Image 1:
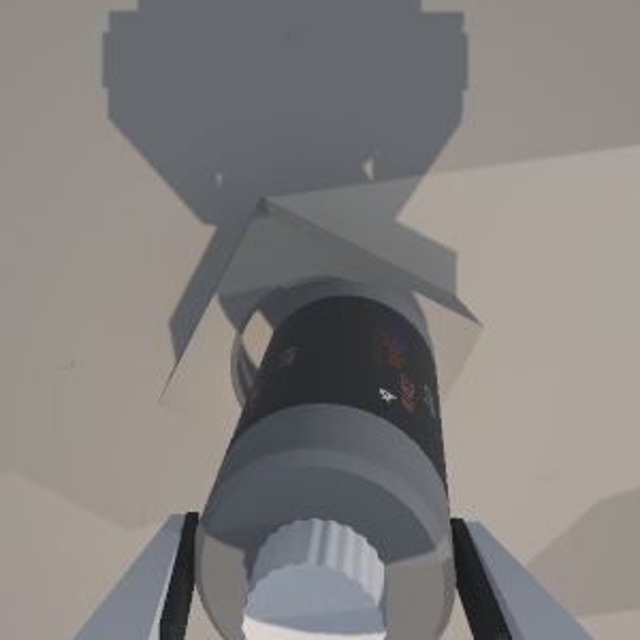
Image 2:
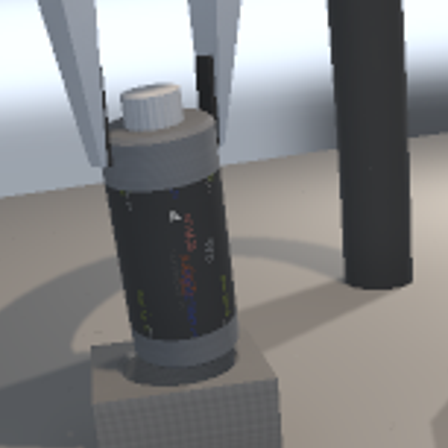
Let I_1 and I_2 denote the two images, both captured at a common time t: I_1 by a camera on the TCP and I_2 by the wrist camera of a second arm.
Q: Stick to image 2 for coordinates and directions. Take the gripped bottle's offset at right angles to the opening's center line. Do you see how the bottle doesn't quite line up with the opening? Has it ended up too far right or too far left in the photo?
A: It's ended up too far right.
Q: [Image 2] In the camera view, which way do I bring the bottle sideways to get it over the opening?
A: To the left
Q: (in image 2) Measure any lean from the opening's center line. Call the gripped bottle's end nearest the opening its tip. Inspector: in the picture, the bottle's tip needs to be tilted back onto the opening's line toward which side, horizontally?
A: Left
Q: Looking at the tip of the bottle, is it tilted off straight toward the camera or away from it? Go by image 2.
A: Away
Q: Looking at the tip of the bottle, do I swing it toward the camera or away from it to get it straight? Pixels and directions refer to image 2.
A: Toward
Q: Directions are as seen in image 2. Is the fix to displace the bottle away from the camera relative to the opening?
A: No
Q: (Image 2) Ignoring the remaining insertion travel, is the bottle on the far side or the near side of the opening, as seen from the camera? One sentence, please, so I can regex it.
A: It is on the far side.
